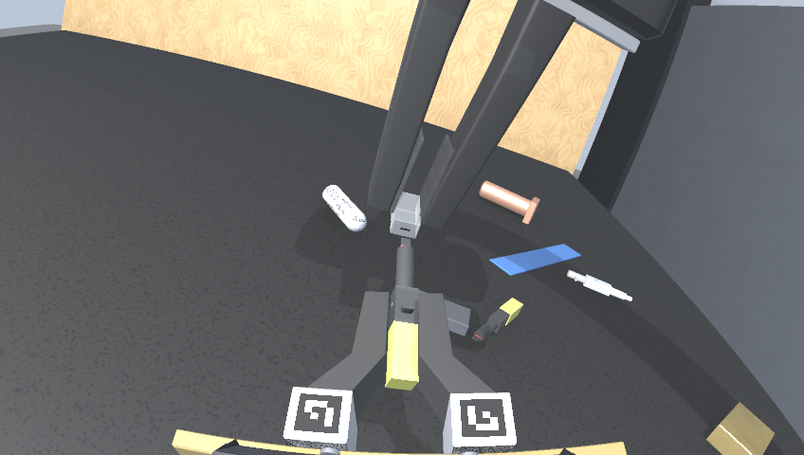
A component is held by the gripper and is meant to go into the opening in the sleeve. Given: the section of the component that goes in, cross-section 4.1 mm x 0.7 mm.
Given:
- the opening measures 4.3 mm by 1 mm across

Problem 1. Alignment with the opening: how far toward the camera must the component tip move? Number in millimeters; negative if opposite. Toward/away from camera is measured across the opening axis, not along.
2.1
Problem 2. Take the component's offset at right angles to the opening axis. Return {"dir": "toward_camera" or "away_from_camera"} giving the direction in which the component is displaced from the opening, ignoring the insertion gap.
{"dir": "away_from_camera"}
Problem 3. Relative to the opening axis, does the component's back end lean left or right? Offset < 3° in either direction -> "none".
none
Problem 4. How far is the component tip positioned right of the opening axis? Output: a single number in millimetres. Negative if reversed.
0.4
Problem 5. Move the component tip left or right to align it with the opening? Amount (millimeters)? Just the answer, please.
0.4 mm left
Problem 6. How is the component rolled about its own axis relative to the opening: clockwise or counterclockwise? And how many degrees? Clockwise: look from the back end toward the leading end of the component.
Can't tell exactly from this view: somewhere between 8° clockwise and 21° counterclockwise. A closer look or another angle would help.
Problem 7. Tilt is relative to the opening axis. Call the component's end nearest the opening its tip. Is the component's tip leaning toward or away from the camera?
It's leaning toward the camera.
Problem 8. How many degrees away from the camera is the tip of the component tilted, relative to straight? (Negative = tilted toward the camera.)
-13°
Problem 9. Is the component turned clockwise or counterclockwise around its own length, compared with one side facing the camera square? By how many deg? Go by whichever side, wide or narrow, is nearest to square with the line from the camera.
Can't tell exactly from this view: probably between 35° clockwise and 6° clockwise. I'd look again from closer, or from another side.
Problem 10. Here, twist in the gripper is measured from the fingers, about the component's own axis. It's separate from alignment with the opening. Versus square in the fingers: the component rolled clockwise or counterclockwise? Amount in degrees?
Hard to tell from this view: somewhere between 21° clockwise and 8° counterclockwise. A closer look or another angle would help.
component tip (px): (405, 238)
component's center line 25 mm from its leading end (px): (404, 291)
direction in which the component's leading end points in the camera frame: [0.03, -0.74, 0.67]
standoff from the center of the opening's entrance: 3.5 mm
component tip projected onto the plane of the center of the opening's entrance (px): (406, 233)
